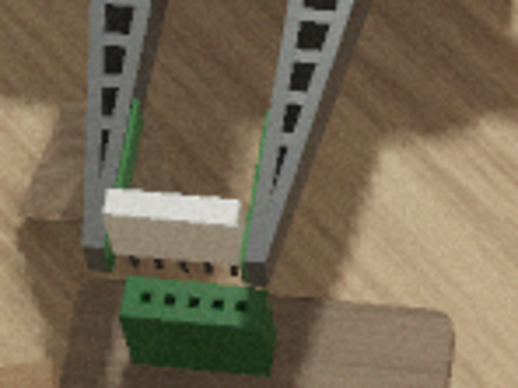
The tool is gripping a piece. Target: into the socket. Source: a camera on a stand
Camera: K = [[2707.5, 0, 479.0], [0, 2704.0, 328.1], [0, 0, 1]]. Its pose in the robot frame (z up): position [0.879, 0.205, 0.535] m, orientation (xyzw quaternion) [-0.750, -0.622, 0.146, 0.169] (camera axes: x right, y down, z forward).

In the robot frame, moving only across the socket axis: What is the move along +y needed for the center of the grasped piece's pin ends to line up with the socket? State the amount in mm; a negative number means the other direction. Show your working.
Move right ≈ 0.0 mm, along [-0.06, 1.00, 0.00]
Move to the far side ≈ -0.2 mm, along [-1.00, -0.06, 0.00]
y: 0.0 × 1.0 + -0.2 × -0.06 = 0.0 mm
=> 0.0
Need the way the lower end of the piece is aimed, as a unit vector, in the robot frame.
[0.00, 0.00, -1.00]
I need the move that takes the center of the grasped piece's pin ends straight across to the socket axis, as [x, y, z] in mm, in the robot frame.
[0.2, 0.0, 0.0]
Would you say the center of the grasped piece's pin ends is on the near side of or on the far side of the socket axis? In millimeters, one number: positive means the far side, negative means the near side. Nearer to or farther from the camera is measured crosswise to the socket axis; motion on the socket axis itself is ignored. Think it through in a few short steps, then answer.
Lower end at [185, 268], socket at [193, 302]
Gap along the axis ≈ 15.1 mm
Pushed straight in, it lands at [193, 301]
Its miss has a component of 0.9 px to the far side
Scale that way ≈ 4.24 px/mm
Offset = 0.9 / 4.24 = 0.2 mm
=> +0.2
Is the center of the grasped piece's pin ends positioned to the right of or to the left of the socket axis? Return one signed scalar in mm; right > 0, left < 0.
0.0
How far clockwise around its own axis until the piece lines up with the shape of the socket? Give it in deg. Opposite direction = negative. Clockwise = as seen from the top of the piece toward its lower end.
0
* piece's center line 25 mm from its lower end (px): [172, 210]
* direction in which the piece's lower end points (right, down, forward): [0.01, 0.44, 0.90]
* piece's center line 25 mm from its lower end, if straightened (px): [172, 210]
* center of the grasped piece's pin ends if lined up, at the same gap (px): [185, 269]
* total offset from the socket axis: 0.2 mm
